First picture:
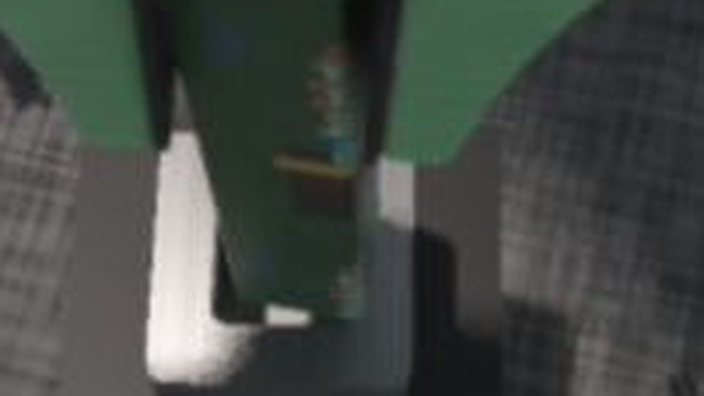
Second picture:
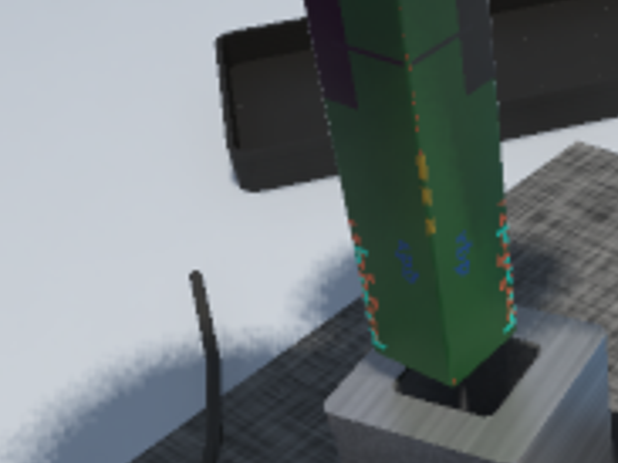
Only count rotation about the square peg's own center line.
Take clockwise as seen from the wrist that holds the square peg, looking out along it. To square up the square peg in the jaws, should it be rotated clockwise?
No
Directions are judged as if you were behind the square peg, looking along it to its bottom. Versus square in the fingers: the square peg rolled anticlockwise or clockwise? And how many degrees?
Clockwise, 8°
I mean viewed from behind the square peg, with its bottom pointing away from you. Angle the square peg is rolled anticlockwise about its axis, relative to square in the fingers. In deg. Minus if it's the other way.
-8
